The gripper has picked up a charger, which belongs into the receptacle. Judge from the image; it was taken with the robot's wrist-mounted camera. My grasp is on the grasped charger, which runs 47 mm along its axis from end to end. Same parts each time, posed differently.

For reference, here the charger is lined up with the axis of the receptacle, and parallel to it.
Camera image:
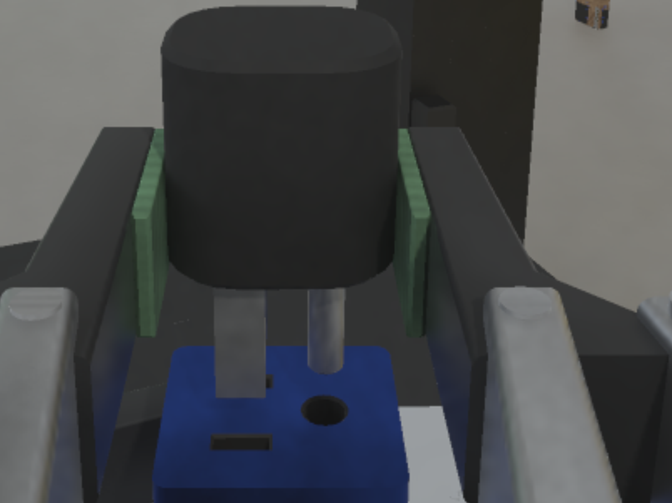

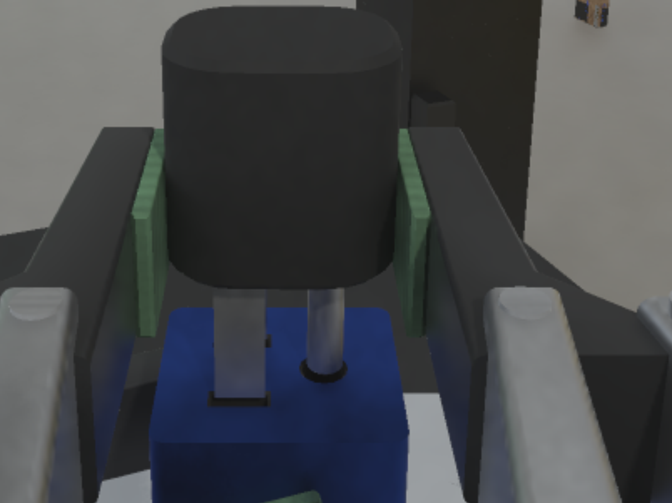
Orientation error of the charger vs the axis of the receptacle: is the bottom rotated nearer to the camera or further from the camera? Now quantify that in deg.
0°
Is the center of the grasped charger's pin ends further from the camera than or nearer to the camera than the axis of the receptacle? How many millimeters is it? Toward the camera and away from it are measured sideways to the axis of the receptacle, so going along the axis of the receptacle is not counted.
0 mm
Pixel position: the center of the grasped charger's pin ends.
(280, 366)
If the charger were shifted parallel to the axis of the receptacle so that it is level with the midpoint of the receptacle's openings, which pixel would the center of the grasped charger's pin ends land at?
(280, 369)

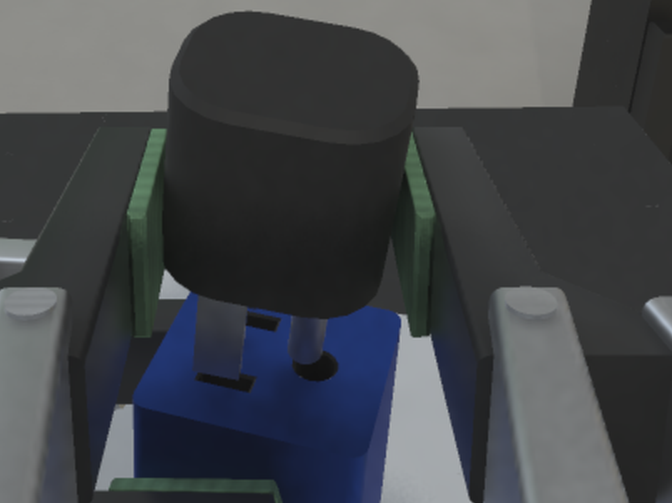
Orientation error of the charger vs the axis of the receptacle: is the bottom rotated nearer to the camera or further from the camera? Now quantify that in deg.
further, 7°
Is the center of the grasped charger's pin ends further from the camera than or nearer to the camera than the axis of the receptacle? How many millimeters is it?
nearer, 1 mm
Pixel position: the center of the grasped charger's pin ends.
(262, 344)
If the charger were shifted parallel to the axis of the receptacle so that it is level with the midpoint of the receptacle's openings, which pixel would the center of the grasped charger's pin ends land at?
(261, 358)
